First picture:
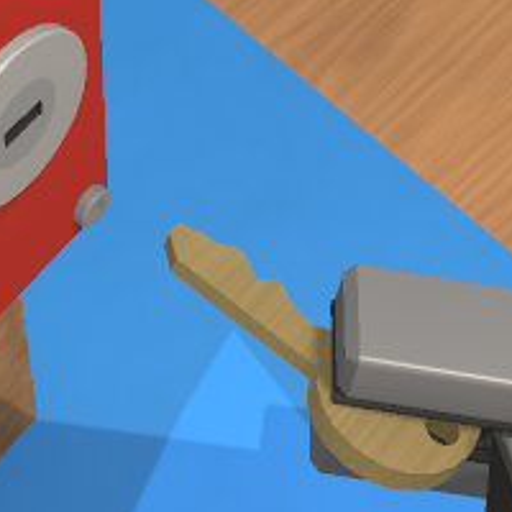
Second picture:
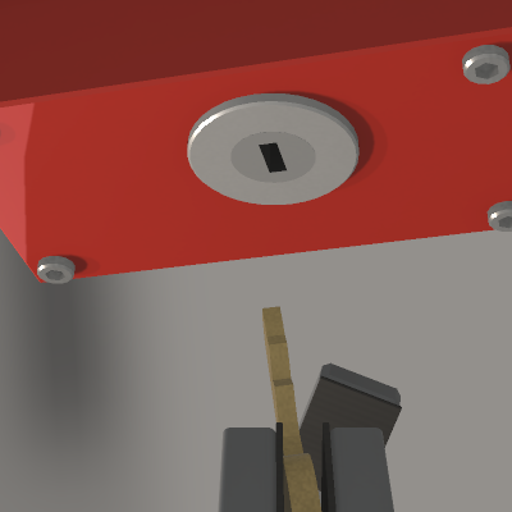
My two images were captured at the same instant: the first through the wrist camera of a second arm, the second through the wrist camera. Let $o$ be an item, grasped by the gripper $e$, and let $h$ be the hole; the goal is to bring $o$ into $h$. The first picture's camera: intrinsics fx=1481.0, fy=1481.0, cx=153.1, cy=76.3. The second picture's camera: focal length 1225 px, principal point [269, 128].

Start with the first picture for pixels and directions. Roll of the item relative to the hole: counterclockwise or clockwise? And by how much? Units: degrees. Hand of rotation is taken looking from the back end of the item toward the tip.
13° clockwise

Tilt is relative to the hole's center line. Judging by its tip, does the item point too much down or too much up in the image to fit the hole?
up

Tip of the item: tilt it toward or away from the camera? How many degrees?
Away, 6°

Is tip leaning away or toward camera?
toward

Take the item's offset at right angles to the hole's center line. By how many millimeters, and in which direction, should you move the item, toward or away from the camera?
2 mm away from the camera
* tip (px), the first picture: [171, 234]
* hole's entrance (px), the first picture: [23, 123]
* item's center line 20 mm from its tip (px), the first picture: [306, 337]
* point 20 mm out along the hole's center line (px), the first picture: [148, 200]
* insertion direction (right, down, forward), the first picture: [-0.80, -0.46, 0.39]
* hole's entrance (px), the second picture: [273, 157]
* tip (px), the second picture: [271, 311]
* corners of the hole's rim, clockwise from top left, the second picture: [258, 144], [276, 142], [287, 170], [269, 172]
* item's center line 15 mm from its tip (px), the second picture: [285, 407]
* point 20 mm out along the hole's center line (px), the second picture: [271, 268]
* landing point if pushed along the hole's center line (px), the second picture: [272, 168]
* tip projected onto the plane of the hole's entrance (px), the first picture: [9, 133]

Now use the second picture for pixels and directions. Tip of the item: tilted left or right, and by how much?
Left by 8°

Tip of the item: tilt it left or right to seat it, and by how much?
Right by 8°
